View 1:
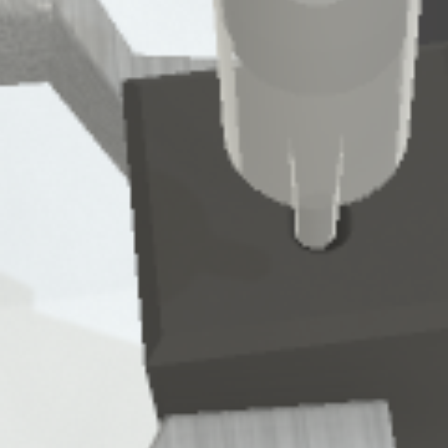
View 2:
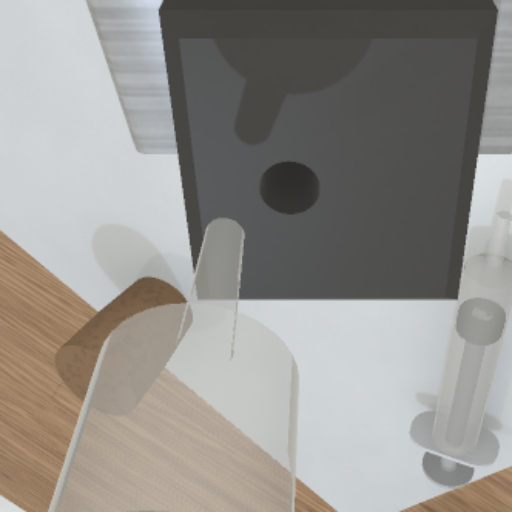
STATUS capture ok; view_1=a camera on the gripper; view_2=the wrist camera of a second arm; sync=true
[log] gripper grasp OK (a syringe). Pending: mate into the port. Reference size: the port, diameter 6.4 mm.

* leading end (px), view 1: (315, 230)
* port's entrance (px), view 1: (320, 222)
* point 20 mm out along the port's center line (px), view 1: (316, 116)
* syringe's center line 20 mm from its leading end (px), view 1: (316, 117)
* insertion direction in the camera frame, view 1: [0.01, 0.54, 0.84]
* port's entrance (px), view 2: (289, 188)
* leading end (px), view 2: (225, 233)
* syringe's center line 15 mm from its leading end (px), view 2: (205, 345)
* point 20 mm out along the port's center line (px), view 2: (281, 312)
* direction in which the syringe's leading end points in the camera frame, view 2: [0.00, -0.64, 0.77]
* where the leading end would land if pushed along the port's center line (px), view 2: (234, 180)
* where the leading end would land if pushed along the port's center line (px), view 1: (317, 277)
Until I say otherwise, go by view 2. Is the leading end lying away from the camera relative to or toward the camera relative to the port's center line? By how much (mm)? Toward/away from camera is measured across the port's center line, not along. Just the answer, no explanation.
toward, 0.1 mm
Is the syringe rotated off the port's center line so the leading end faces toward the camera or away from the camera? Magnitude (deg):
toward, 1°
